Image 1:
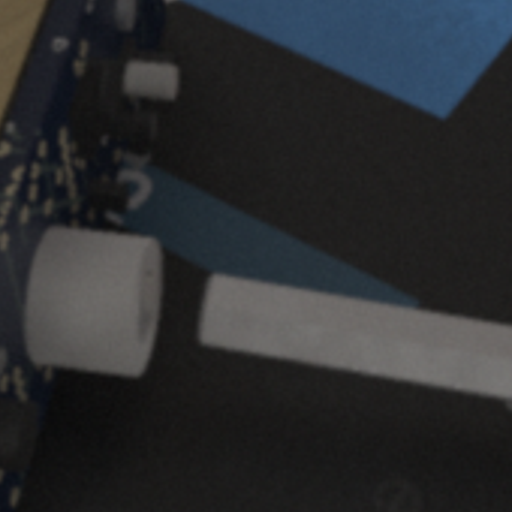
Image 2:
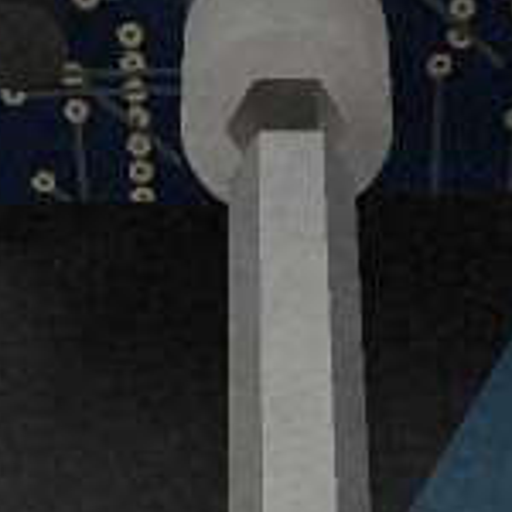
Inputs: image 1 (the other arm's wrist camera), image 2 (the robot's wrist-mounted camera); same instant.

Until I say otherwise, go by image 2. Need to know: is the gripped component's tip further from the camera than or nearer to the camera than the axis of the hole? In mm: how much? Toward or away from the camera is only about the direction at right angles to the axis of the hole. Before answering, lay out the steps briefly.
Image 2: tip at (291,172), hole at (286,128)
Image 1: tip at (204,309), hole at (145,307)
Let g be the gap along the axis, d the offset away from image 2's camera, and s the offset to the right in image 2
s ≈ 0.3 mm
In image 2 it looks 3.2 mm out along the axis: 0.53 g + 0.85 d = 3.2
In image 1 it looks 6.9 mm out along the axis: 0.98 g + 0.16 d + 0.11 s = 6.9
Solving: g = 7.1 mm, d = -0.7 mm
So: 0.7 mm nearer

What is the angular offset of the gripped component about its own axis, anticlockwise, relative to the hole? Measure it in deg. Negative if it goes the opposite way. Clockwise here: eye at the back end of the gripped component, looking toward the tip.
0

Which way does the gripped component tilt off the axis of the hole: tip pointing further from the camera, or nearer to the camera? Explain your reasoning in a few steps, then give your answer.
Tip at (291,172)
30 mm back along its center line: (298,455)
If it were straight, that would be at (296,425)
The difference has a component of 30.9 px further from the camera
At about 11.57 px/mm, that's 30.9 / 11.57 = 2.7 mm
Its back end leans asin(2.7 / 30) = 5° that way, so its tip points nearer to the camera
So: nearer
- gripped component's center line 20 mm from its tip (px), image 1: (369,338)
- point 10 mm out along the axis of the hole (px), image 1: (227,317)
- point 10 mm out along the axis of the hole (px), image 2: (288,202)
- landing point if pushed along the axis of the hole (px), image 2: (290,120)
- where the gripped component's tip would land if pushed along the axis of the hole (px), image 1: (146,302)
